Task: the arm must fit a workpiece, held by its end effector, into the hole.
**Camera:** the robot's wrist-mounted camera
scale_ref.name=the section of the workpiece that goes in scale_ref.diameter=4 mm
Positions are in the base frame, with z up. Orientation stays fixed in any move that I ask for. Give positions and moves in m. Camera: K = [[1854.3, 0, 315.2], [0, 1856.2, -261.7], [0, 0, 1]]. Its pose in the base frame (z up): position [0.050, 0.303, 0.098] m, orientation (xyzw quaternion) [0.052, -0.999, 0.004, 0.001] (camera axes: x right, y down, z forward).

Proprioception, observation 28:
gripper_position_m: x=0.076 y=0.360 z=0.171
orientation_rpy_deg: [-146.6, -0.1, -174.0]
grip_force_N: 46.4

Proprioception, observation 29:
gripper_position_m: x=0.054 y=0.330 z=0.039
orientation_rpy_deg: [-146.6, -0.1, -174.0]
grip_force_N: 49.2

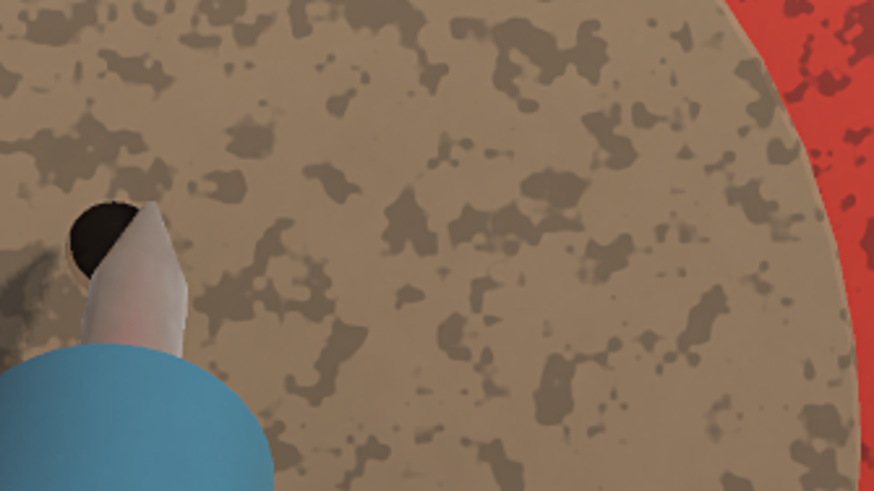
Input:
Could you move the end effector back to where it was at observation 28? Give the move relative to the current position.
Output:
x=0.022 y=0.030 z=0.132
